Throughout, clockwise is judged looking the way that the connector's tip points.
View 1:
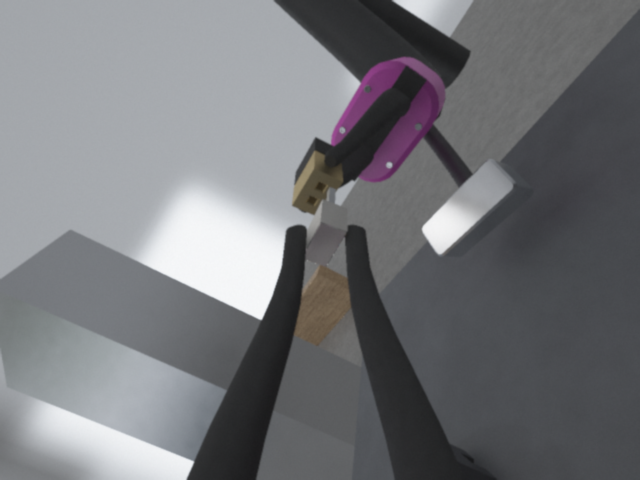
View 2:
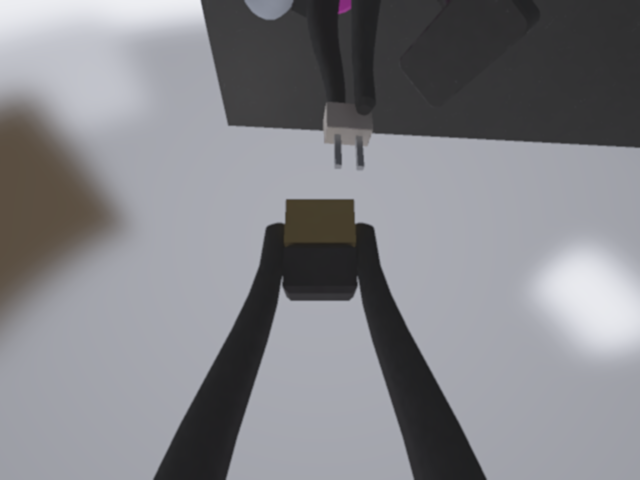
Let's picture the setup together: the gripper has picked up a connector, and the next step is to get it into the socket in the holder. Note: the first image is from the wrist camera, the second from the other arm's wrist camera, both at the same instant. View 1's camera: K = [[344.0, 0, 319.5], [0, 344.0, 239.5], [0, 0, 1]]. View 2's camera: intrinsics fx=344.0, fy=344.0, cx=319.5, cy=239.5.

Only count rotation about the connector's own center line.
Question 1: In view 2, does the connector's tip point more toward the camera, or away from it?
toward

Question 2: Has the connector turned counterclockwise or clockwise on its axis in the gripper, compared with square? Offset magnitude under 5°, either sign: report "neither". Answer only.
clockwise

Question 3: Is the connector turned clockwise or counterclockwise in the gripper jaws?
clockwise
